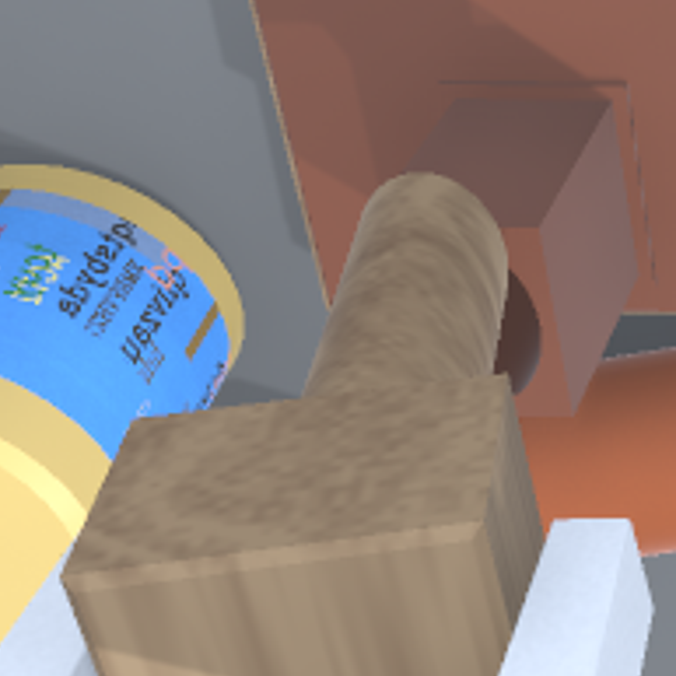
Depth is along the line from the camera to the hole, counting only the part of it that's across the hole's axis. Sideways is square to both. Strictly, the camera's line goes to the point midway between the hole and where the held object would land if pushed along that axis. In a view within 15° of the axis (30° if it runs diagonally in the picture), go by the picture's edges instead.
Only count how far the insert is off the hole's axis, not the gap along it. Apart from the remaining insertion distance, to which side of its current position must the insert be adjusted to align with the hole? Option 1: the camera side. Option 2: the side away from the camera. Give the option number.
2
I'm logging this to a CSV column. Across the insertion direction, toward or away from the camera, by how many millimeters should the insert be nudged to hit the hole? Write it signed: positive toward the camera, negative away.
-8.6
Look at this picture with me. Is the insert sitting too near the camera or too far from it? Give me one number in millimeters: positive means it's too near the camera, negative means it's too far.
+8.6 mm
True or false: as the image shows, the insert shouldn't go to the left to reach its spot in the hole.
True
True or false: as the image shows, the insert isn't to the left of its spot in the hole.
False
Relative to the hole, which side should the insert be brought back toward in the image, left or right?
Right
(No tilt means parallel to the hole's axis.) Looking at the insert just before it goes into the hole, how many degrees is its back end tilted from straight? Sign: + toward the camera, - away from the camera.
+8°
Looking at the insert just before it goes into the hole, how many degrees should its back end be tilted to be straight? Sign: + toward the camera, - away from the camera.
-8°
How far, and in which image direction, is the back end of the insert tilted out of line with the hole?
9° to the right
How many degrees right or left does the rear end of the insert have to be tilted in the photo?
9° left.
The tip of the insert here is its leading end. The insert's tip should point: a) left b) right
b
